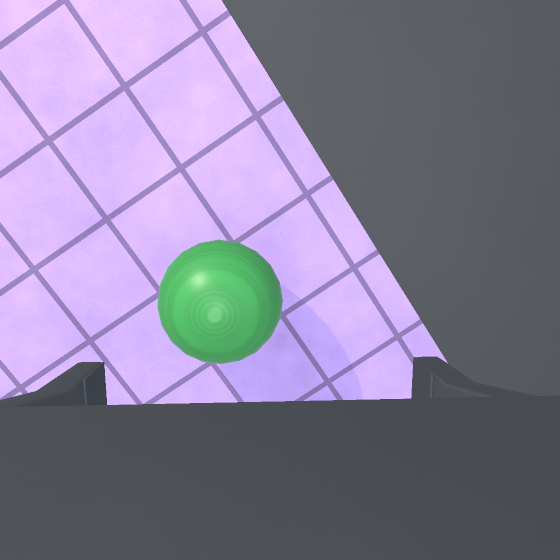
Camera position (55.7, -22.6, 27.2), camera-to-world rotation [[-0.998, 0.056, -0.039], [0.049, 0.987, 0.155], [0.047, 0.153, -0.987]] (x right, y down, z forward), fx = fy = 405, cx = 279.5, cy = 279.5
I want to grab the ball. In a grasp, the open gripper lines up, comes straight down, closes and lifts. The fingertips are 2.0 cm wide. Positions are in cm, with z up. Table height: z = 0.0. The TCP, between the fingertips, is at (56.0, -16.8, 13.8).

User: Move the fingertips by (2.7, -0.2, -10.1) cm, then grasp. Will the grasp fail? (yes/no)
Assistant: no
